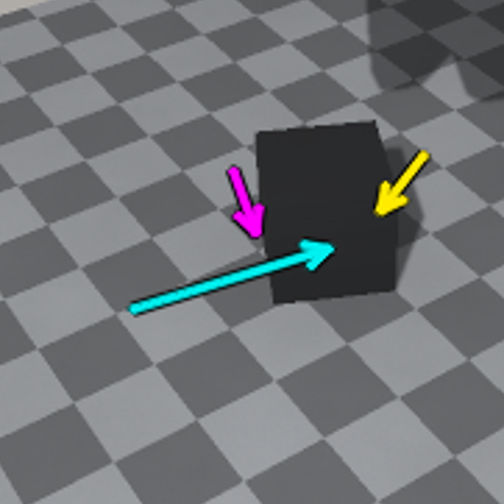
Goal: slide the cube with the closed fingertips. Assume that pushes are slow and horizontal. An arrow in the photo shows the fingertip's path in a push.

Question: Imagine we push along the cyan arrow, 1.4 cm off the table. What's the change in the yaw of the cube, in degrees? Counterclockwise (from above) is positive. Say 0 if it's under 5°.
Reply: 42
